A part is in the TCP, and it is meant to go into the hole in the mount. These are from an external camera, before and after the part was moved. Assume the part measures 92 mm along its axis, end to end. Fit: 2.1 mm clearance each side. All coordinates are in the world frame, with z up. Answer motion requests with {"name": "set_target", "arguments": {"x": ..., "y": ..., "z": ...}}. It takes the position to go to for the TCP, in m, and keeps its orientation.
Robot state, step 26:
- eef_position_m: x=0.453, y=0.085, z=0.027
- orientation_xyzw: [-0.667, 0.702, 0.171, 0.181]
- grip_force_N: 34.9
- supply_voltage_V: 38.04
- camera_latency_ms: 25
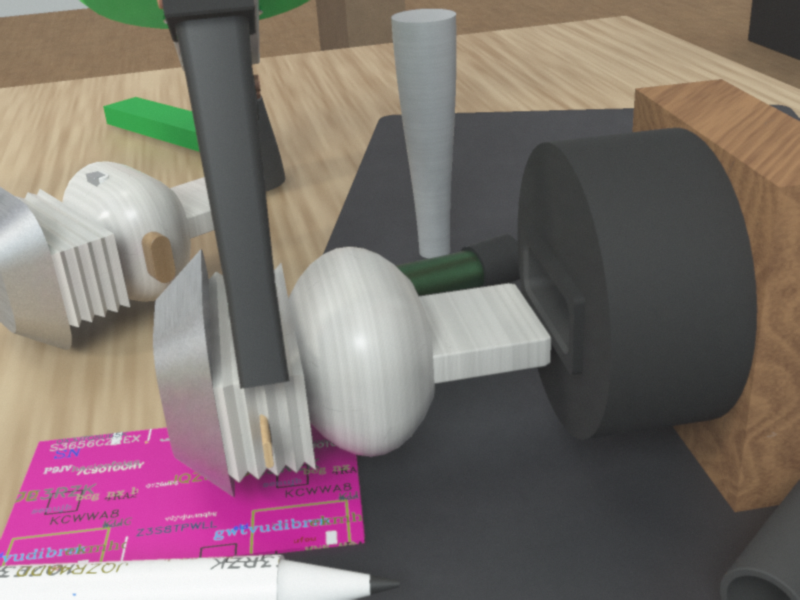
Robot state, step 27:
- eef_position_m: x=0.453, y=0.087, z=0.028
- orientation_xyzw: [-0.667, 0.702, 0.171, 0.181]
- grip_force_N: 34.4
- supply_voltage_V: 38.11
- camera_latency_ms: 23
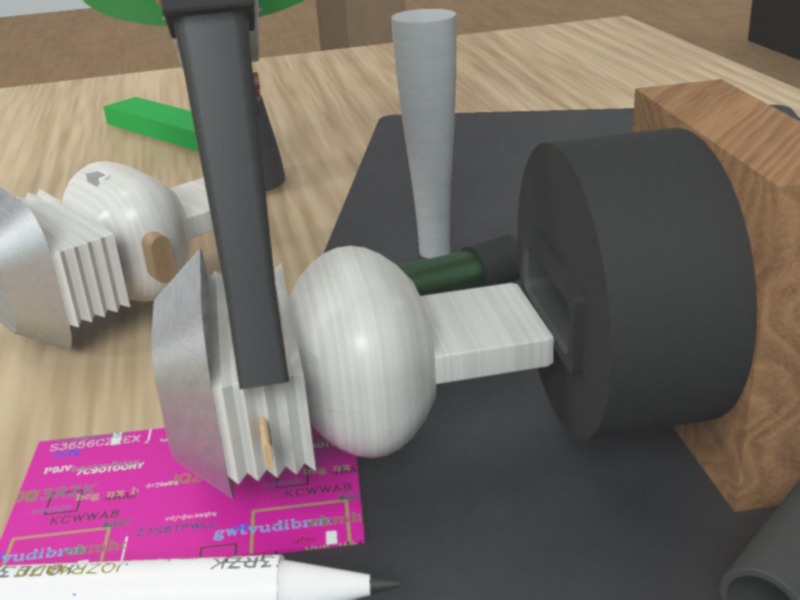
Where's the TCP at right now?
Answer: x=0.453, y=0.087, z=0.028
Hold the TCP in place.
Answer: {"name": "set_target", "arguments": {"x": 0.453, "y": 0.087, "z": 0.028}}
